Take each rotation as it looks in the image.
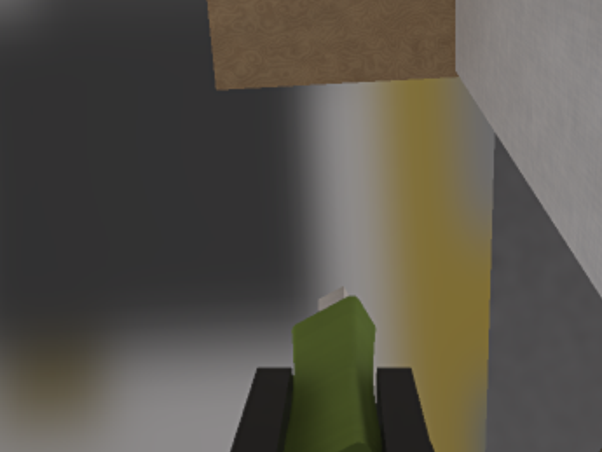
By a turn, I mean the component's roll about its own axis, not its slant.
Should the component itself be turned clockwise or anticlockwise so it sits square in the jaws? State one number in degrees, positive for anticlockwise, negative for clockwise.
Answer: -30
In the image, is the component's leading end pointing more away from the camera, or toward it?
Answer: Away
